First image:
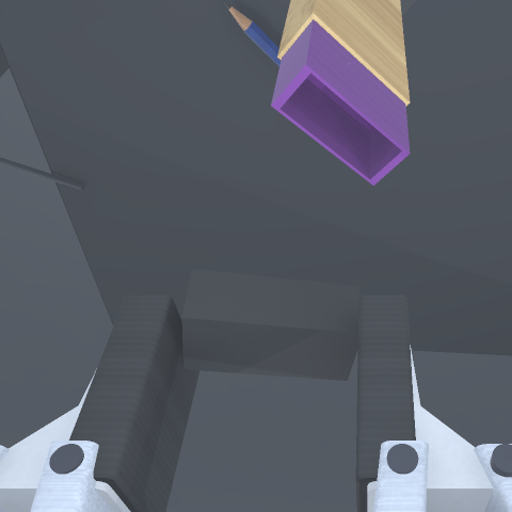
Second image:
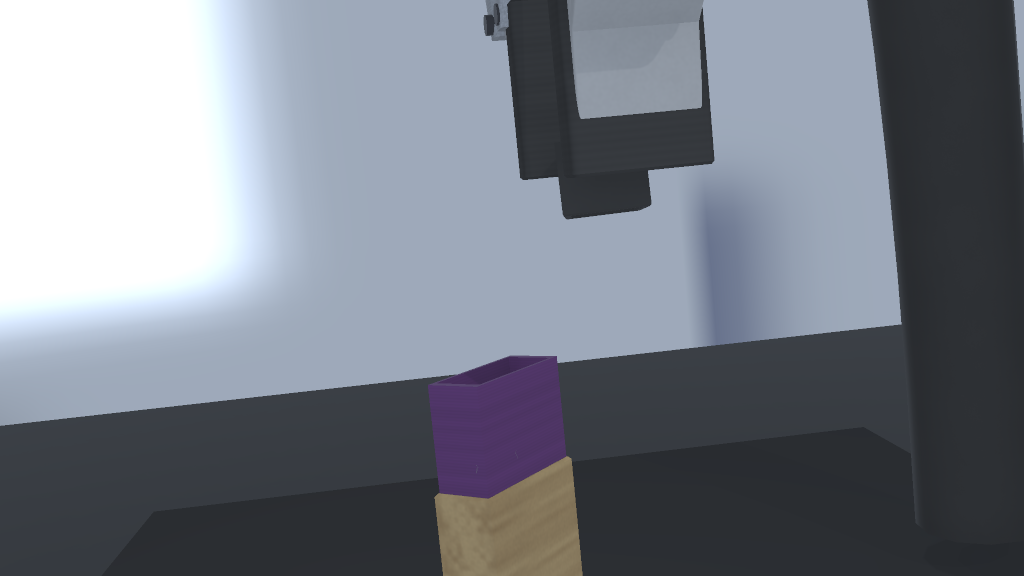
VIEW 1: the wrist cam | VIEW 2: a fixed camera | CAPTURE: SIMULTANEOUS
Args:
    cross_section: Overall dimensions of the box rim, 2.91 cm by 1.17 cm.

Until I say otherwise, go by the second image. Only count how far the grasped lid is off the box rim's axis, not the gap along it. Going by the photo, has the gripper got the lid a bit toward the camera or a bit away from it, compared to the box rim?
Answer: A bit toward the camera, 9.8 mm.
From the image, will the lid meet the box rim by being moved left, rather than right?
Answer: Yes
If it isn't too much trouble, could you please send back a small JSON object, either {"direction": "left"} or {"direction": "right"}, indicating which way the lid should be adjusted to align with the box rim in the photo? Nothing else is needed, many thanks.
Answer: {"direction": "left"}
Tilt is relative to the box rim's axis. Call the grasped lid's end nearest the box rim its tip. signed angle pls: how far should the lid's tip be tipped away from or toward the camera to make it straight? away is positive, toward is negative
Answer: +4°
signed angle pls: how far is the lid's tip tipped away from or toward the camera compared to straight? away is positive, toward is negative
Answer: -4°
